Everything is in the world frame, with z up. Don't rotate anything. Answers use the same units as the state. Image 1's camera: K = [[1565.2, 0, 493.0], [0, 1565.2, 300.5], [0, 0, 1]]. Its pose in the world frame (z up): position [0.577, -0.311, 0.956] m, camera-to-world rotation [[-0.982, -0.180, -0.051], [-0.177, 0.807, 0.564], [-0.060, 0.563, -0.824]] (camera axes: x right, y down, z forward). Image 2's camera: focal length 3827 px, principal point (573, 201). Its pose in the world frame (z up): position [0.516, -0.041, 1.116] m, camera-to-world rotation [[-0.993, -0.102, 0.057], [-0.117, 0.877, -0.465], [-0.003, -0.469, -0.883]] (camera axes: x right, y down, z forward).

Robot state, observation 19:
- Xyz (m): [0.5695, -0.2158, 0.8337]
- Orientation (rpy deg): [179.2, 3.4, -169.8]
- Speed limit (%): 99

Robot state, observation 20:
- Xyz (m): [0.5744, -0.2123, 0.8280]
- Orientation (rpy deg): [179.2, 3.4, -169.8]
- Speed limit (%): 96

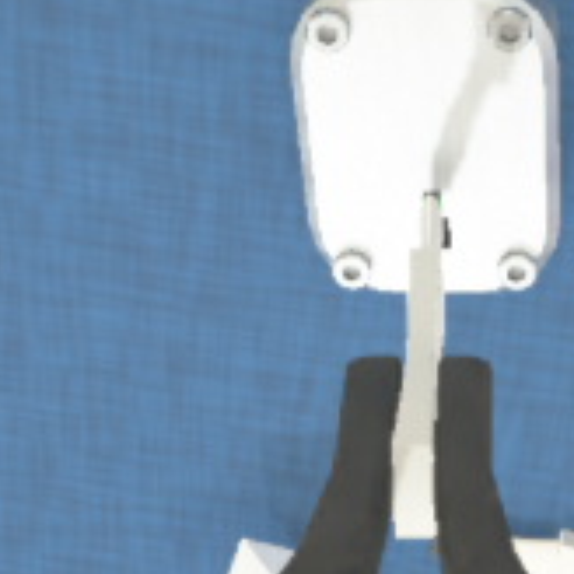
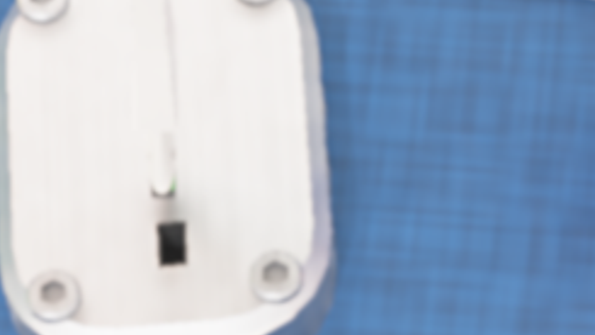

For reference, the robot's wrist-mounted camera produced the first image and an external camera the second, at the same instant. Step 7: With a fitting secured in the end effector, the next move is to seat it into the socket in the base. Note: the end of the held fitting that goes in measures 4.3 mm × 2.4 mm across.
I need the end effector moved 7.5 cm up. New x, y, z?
[0.5744, -0.2123, 0.9030]
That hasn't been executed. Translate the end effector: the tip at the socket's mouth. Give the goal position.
[0.5729, -0.2067, 0.8255]
